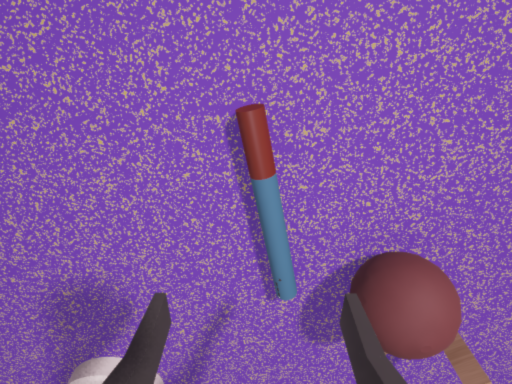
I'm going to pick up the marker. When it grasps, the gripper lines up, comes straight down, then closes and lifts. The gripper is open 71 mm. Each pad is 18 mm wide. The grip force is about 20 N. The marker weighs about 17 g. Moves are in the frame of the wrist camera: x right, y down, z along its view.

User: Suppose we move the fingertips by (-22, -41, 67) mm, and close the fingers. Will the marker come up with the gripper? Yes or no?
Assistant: No
